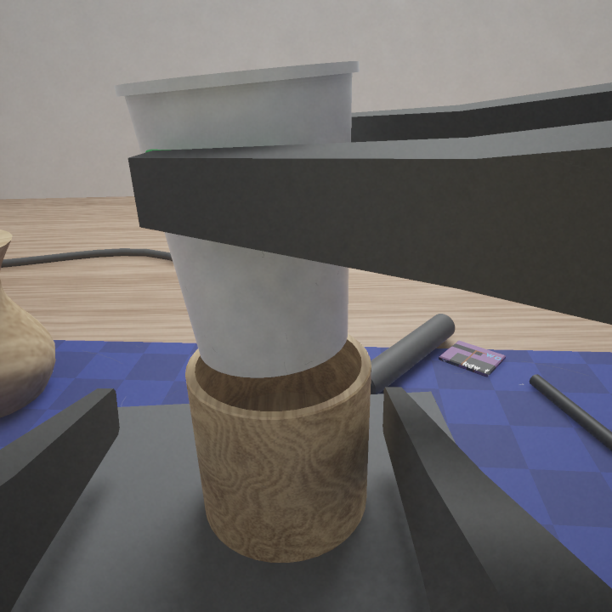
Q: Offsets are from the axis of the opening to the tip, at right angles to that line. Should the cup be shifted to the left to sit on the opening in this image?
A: No
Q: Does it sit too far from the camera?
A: Yes.
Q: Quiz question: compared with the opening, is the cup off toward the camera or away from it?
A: Away from it
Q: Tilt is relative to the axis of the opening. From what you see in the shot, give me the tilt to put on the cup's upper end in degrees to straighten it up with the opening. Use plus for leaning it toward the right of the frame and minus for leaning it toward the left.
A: 4°
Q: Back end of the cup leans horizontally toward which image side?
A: Left
